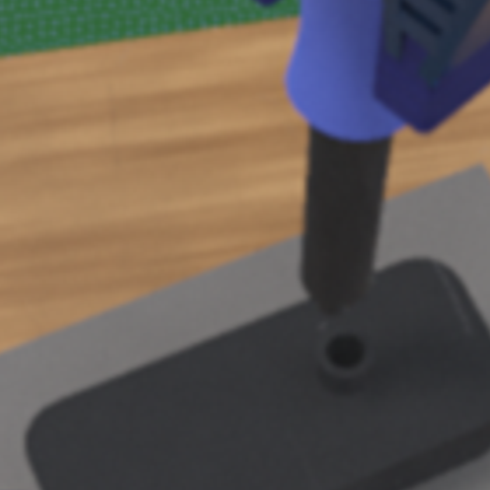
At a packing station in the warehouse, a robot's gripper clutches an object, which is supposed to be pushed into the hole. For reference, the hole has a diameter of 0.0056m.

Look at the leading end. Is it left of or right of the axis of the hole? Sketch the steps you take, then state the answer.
Leading end at (333, 299), hole at (345, 351)
Gap along the axis ≈ 8.8 mm
Pushed straight in, it lands at (332, 330)
Its miss has a component of 13.6 px left
Scale that way ≈ 6.99 px/mm
Offset = 13.6 / 6.99 = 1.9 mm
Answer: Left
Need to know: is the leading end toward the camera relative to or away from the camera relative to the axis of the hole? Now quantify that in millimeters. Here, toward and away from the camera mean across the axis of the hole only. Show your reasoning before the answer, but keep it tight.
Leading end at (333, 299), hole at (345, 351)
Gap along the axis ≈ 8.8 mm
Pushed straight in, it lands at (332, 330)
Its miss has a component of 20.6 px away from the camera
Scale that way ≈ 6.27 px/mm
Offset = 20.6 / 6.27 = 3.3 mm
Answer: Away, 3.3 mm
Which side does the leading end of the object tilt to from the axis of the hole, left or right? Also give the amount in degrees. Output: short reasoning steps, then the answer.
Leading end at (333, 299)
50 mm back along its center line: (361, 35)
If it were straight, that would be at (339, 61)
The difference has a component of 20.7 px right
At about 9.74 px/mm, that's 20.7 / 9.74 = 2.1 mm
Its rear end leans asin(2.1 / 50) = 2° that way, so its leading end points left
Answer: Left, 2°
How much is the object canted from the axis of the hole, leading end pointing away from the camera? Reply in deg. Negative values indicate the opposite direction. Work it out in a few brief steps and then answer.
If it were straight, the object would be seen about 29° from end-on
It's seen about 33° from end-on
Its rear end leans 33 - 29 = 4° away from the camera, so its leading end points toward the camera
Answer: -4
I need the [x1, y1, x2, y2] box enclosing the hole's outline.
[325, 333, 365, 368]
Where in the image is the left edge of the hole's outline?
(325, 350)
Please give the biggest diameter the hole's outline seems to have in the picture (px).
39 px
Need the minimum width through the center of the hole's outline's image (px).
35 px
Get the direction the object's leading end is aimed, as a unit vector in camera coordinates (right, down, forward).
[-0.09, 0.39, 0.91]
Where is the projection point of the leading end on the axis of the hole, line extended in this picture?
(346, 321)
